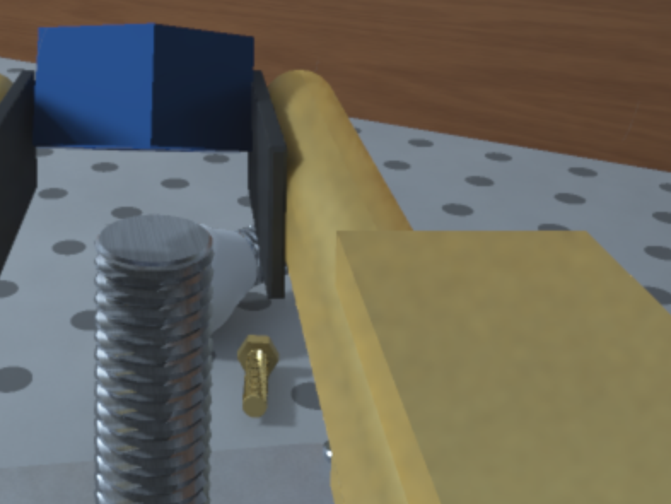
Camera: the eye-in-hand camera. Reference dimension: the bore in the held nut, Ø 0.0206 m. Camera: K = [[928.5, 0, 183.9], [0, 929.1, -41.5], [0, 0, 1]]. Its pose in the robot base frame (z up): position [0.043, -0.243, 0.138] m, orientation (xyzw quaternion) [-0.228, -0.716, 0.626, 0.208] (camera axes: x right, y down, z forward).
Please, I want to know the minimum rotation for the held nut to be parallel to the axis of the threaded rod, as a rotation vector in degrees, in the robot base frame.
[-16, 12, 0]

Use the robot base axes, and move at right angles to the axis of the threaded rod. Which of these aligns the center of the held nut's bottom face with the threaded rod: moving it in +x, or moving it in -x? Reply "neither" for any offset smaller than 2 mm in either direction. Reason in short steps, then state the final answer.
Move right ≈ 2.5 mm, along [-0.83, 0.56, 0.00]
Move away from the camera ≈ 7.0 mm, along [-0.56, -0.83, 0.00]
x: 2.5 × -0.83 + 7.0 × -0.56 = -6.0 mm
Answer: -x

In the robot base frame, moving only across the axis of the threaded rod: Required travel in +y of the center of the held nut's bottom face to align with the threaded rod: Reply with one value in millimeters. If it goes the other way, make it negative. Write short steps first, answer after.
Move right ≈ 2.5 mm, along [-0.83, 0.56, 0.00]
Move away from the camera ≈ 7.0 mm, along [-0.56, -0.83, 0.00]
y: 2.5 × 0.56 + 7.0 × -0.83 = -4.4 mm
Answer: -4.4

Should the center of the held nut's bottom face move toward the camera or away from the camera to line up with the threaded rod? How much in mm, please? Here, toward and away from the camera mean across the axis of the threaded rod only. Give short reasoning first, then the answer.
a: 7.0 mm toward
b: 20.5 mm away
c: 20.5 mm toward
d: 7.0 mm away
Leading end at (138, 150), threaded rod at (154, 236)
Gap along the axis ≈ 17.2 mm
Pushed straight on, it lands at (138, 256)
Its miss has a component of 19.2 px toward the camera
Scale that way ≈ 2.73 px/mm
Offset = 19.2 / 2.73 = 7.0 mm
Answer: d

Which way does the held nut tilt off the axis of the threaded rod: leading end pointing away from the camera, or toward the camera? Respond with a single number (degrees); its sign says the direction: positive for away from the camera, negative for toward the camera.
-20

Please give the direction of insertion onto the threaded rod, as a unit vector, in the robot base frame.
[0.00, 0.00, -1.00]

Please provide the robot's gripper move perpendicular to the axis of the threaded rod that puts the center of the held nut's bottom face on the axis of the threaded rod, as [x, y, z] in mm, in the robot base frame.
[-6.0, -4.4, 0.0]
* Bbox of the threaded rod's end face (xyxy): [99, 214, 209, 261]
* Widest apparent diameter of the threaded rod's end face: 110 px
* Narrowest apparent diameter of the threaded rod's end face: 47 px
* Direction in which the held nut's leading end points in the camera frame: [-0.02, 0.98, -0.21]
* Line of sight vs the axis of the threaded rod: 66°
